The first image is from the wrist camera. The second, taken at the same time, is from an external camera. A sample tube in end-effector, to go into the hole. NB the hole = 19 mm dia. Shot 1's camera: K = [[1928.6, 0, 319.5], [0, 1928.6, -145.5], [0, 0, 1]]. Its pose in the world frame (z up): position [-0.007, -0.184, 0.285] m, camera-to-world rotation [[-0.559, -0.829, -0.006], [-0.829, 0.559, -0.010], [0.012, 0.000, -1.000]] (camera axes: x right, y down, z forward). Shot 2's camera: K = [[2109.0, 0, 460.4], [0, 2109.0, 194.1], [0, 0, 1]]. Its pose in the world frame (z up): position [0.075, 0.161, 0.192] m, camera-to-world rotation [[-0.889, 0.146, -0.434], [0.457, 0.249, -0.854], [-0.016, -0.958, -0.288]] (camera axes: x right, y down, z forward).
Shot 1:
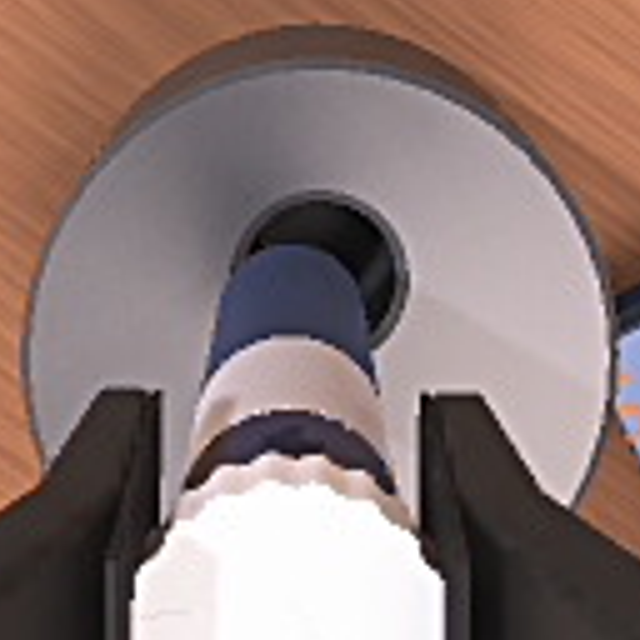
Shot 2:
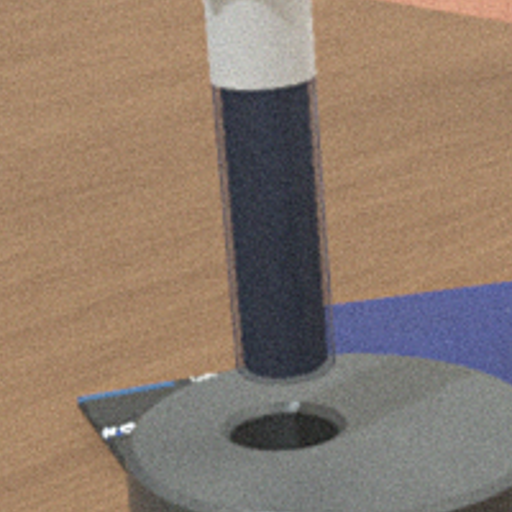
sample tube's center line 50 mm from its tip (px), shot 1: (289, 429)
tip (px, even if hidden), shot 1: (290, 316)
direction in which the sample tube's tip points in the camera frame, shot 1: [-0.01, 0.03, 1.00]
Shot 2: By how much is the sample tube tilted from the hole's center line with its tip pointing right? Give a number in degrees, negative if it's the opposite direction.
2
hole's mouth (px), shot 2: (284, 425)
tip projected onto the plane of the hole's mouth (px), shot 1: (291, 292)
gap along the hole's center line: 12.0 mm
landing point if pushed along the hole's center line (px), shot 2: (289, 433)
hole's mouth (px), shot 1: (319, 279)
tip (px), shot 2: (286, 368)
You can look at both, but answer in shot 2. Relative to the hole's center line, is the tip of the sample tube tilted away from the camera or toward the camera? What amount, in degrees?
toward, 1°
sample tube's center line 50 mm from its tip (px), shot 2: (263, 83)
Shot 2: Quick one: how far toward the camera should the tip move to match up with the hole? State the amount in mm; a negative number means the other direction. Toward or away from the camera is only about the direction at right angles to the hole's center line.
-3.7
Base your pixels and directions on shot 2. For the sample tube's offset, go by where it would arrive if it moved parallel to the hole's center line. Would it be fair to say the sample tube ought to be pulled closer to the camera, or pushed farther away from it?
pushed
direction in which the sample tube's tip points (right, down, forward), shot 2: [0.05, 0.96, 0.28]
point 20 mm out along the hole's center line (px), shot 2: (279, 317)
